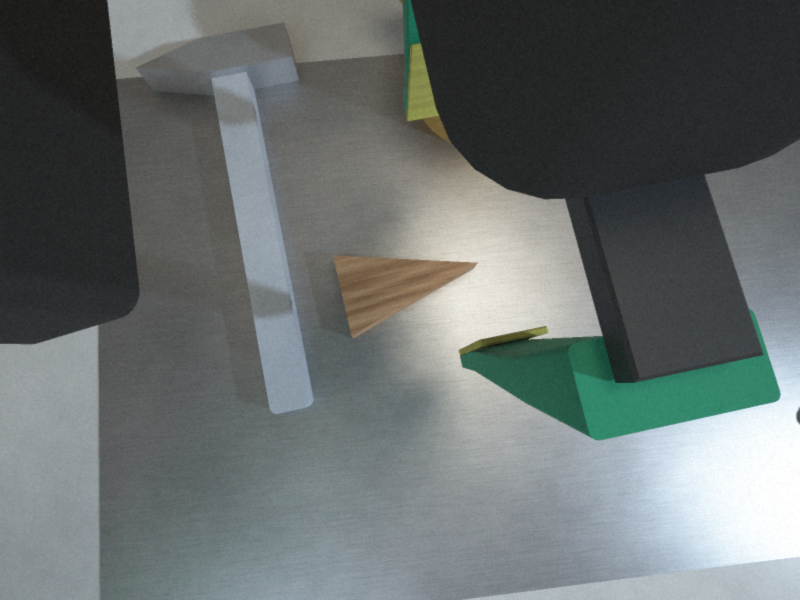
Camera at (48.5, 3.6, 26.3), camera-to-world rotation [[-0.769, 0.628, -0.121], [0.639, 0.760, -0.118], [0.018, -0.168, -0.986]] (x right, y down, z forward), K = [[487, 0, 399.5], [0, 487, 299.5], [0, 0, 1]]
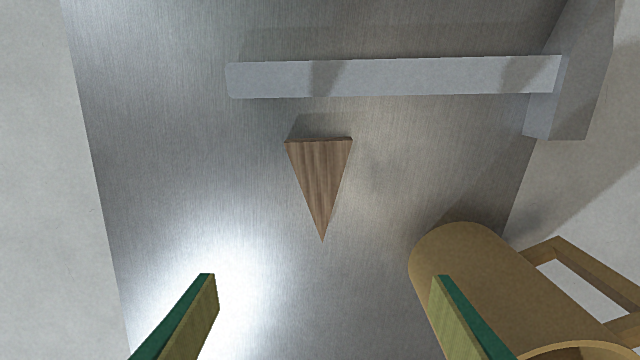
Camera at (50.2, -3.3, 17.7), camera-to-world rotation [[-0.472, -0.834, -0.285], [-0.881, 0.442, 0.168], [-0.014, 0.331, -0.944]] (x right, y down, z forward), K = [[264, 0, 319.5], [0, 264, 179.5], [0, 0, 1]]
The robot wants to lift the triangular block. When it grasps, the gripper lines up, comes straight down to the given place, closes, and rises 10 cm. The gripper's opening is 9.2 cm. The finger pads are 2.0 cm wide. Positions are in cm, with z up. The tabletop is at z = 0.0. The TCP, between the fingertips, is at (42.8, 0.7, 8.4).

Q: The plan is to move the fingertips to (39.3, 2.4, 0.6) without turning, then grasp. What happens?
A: The fingers miss it, and close on air.

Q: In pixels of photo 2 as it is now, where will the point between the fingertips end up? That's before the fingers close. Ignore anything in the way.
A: (325, 258)

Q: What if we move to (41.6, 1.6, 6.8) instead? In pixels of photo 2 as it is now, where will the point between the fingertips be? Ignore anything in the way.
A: (318, 291)

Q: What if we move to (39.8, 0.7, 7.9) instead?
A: (352, 328)
